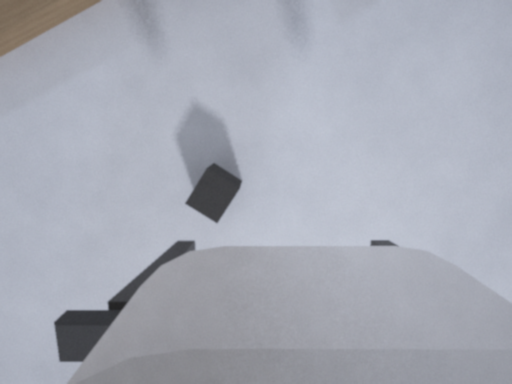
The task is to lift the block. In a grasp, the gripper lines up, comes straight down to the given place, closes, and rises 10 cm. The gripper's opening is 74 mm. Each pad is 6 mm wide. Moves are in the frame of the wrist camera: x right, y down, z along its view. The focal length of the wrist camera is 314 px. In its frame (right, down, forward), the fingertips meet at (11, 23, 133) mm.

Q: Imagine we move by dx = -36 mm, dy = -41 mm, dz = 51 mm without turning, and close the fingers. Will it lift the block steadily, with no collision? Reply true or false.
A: false
